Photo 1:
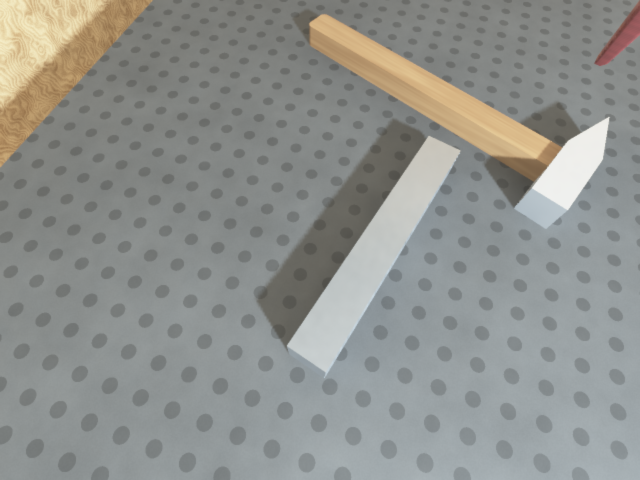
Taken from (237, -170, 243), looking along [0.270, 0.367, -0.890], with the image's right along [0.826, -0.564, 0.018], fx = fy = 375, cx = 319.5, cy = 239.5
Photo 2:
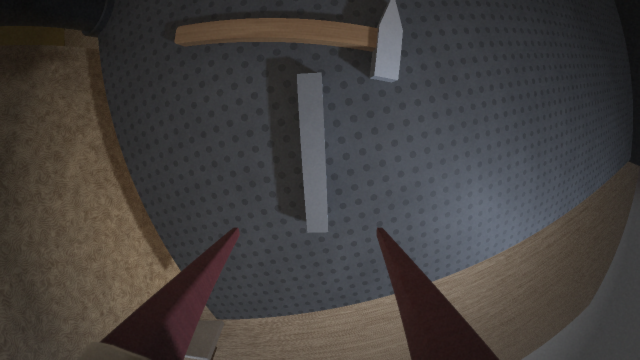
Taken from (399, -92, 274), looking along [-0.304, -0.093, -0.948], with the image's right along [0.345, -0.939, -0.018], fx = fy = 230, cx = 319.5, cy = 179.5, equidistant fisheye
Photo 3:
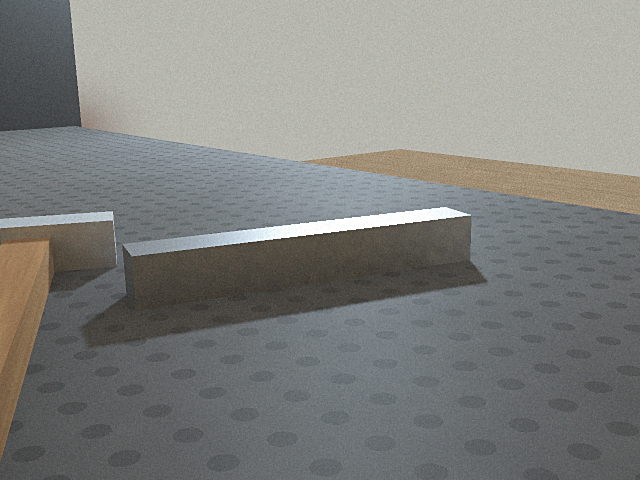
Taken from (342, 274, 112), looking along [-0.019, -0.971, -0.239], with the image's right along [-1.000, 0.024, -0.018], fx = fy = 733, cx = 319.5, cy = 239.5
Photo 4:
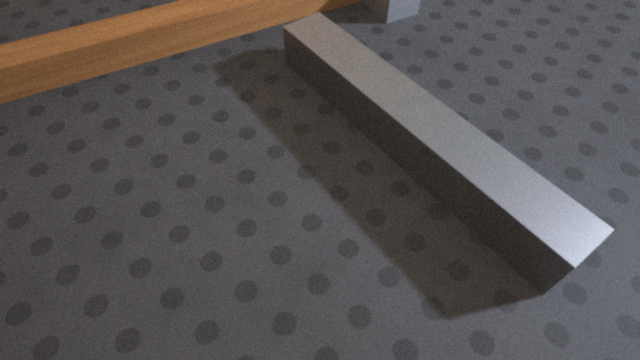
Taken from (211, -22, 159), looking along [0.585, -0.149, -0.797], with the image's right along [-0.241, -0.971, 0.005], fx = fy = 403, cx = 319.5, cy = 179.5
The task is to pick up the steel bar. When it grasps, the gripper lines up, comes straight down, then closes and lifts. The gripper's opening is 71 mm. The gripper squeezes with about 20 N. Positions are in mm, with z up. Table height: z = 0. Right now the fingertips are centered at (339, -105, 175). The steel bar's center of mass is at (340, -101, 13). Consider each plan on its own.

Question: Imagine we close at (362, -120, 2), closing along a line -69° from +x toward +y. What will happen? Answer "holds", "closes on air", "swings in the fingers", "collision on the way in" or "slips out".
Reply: collision on the way in

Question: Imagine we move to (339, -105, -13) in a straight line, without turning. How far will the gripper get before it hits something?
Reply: About 176 mm

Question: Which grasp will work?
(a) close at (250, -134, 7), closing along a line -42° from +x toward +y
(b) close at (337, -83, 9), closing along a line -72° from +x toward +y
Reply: (b)

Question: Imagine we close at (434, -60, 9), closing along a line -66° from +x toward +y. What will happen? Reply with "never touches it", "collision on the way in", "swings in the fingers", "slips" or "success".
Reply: never touches it

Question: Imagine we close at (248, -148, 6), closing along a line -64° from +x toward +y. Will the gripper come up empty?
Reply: Yes.

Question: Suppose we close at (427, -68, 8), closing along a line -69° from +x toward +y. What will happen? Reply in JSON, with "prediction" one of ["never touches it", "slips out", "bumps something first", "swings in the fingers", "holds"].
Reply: {"prediction": "swings in the fingers"}

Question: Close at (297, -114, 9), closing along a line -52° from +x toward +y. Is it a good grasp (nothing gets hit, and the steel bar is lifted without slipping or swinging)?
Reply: No.

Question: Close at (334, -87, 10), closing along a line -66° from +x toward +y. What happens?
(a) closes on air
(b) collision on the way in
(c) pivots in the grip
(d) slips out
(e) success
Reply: e

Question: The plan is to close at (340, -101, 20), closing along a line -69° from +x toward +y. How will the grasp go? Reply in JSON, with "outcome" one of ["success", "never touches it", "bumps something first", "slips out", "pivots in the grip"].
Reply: {"outcome": "success"}
